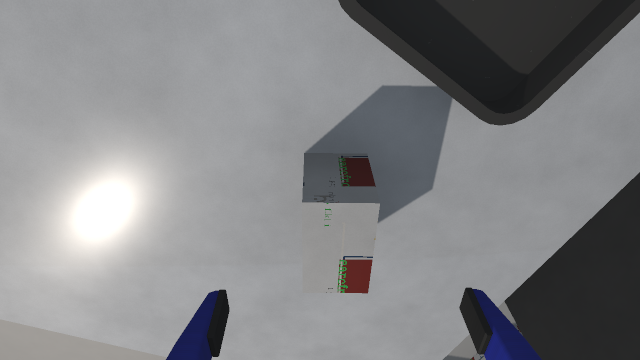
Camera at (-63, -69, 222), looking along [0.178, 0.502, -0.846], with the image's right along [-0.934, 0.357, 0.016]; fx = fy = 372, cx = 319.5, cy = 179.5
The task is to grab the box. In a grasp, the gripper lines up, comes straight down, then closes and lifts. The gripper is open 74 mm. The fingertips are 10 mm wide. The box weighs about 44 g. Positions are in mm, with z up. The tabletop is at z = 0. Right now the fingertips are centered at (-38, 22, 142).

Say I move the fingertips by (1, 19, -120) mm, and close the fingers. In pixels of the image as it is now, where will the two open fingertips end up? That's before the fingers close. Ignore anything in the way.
(279, 161) and (399, 161)

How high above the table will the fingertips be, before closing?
22 mm

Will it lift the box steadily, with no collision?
No.

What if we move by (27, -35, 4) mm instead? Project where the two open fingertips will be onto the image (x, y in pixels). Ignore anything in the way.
(73, 253) and (345, 252)

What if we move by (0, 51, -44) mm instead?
(296, 291) and (448, 290)

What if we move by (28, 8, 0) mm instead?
(167, 335) and (384, 333)

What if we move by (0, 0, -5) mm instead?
(230, 287) and (456, 286)
